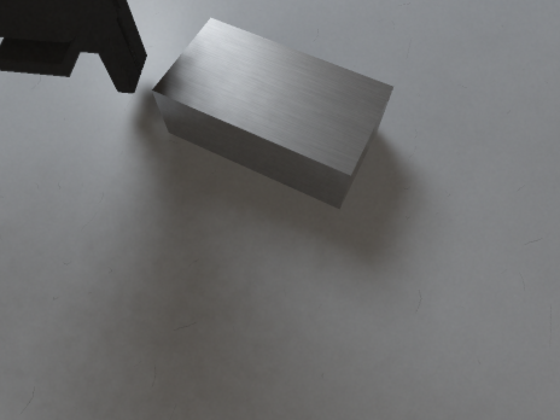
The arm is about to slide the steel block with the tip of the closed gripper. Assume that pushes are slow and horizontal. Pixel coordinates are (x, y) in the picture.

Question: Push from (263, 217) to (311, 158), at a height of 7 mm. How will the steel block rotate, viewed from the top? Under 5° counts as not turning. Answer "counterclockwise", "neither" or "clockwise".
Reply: counterclockwise
